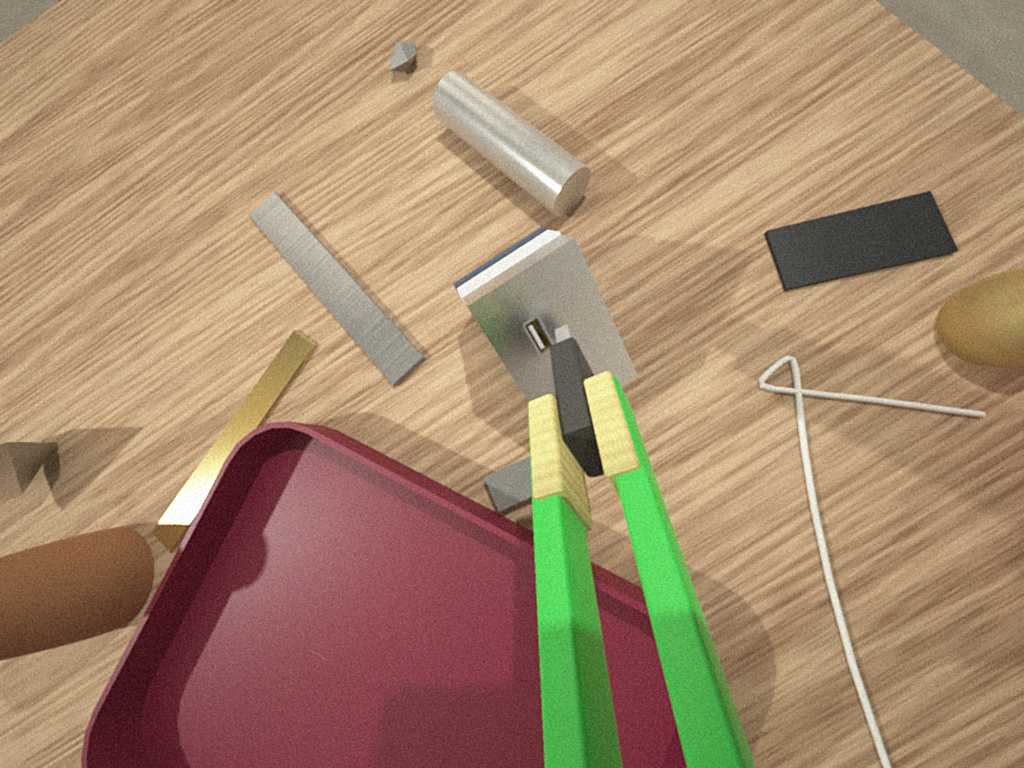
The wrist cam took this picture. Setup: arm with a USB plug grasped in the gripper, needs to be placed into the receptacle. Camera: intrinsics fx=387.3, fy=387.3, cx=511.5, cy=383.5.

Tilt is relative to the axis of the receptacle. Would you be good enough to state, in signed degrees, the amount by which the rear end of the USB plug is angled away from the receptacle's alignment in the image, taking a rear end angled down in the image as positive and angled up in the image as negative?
+15°
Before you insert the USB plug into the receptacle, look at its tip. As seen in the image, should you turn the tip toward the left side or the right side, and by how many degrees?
The left side, 11 degrees
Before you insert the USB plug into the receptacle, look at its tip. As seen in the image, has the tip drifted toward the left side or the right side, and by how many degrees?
The right side, 11 degrees
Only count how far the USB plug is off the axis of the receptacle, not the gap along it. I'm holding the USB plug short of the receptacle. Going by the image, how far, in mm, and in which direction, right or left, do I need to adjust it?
7 mm, left
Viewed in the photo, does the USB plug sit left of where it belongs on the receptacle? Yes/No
No
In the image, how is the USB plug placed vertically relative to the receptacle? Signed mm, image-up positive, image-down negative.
+1 mm
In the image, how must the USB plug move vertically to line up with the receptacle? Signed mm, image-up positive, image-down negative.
-1 mm
